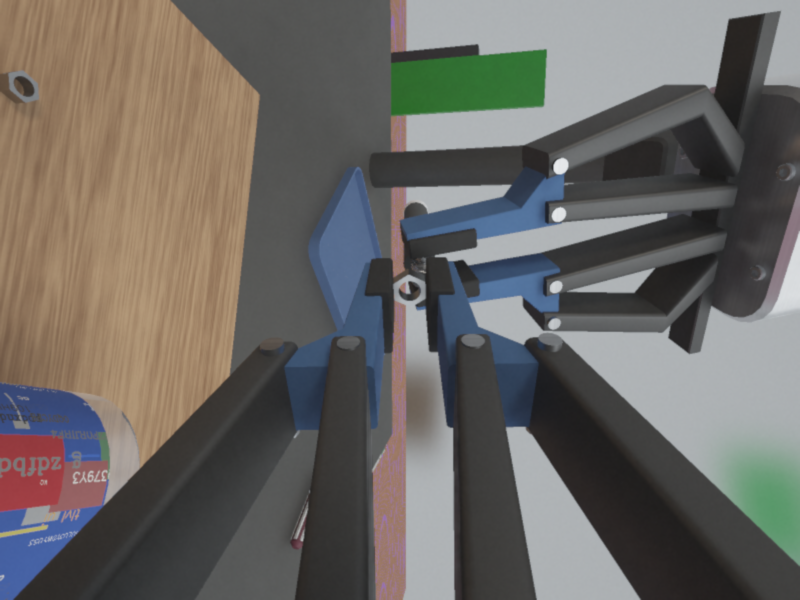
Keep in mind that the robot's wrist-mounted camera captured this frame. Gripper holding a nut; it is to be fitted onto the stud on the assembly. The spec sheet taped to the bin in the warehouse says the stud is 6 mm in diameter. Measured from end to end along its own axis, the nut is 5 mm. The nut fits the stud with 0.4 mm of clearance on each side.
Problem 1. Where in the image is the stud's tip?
(420, 279)
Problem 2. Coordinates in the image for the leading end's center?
(409, 284)
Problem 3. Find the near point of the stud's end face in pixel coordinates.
(420, 271)
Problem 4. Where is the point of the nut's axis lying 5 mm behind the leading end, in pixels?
(409, 291)
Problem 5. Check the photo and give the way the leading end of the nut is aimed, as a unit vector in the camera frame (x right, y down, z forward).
[-0.01, -0.46, 0.89]
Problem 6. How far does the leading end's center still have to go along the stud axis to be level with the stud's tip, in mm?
1.8 mm
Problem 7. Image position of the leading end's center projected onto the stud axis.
(420, 282)
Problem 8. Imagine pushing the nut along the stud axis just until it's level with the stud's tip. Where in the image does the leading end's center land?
(409, 281)
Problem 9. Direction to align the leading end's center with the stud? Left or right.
right
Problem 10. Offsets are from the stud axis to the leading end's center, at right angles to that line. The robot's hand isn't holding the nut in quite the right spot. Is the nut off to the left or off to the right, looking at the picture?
It's off to the left.
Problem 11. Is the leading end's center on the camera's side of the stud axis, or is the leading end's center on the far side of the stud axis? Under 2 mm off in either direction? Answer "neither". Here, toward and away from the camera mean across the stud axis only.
neither
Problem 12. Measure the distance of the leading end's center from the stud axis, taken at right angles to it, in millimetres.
3.7 mm
